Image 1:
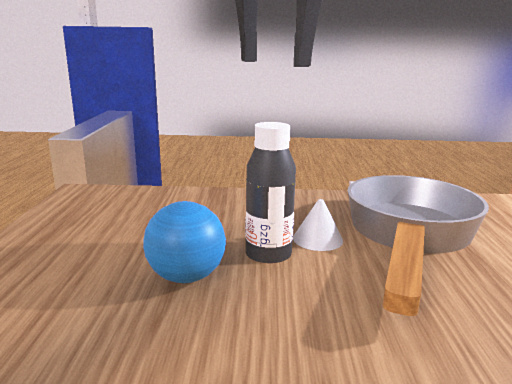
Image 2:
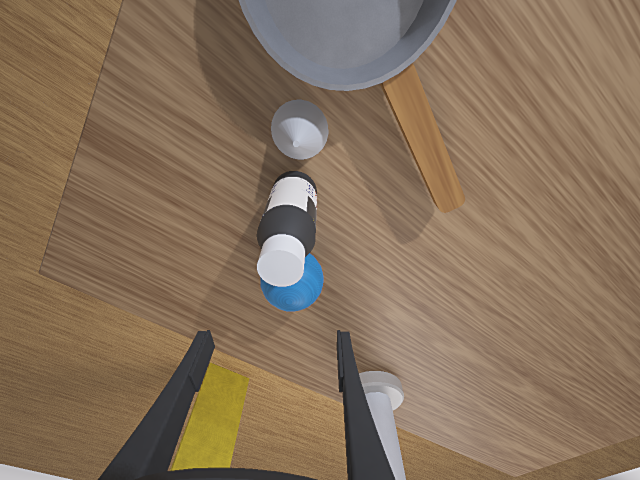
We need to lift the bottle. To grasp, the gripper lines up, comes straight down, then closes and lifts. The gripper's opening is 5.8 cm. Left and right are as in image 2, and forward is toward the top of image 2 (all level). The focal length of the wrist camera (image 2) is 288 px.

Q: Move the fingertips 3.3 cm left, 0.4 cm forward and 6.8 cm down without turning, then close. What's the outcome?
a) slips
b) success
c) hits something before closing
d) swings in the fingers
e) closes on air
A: c

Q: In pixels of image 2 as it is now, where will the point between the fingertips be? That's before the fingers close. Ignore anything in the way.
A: [238, 248]
